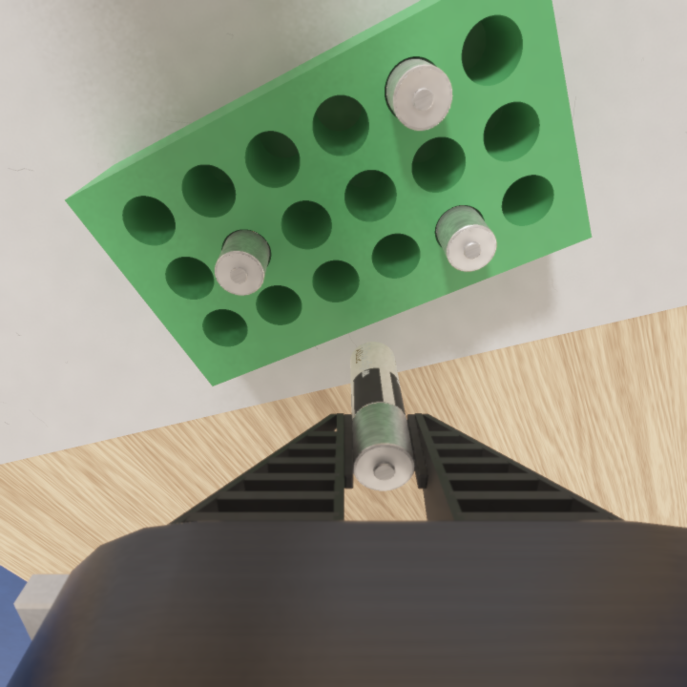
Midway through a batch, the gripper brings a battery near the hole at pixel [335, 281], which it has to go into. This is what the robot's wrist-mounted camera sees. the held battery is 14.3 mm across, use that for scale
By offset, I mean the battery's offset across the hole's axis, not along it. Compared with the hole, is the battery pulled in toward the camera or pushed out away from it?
Pushed out
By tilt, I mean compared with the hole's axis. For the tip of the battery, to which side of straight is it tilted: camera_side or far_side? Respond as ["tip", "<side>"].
["tip", "far_side"]
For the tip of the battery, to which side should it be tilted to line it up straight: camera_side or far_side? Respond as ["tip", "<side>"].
["tip", "camera_side"]
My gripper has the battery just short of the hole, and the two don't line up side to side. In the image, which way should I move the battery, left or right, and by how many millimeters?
Left, 9.8 mm
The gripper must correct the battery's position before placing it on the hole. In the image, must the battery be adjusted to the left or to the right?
To the left
